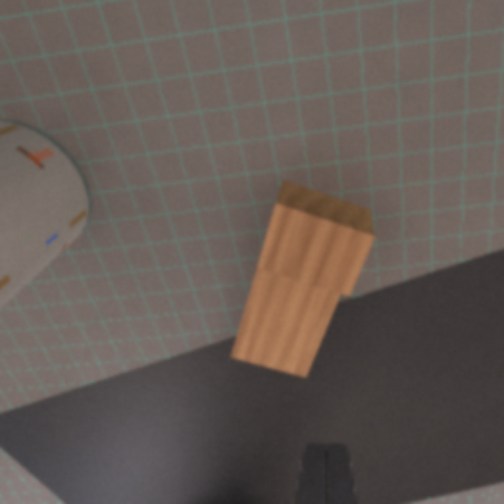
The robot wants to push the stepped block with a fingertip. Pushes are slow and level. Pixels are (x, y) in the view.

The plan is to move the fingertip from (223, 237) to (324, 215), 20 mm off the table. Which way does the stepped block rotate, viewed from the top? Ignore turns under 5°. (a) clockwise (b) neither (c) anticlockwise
a
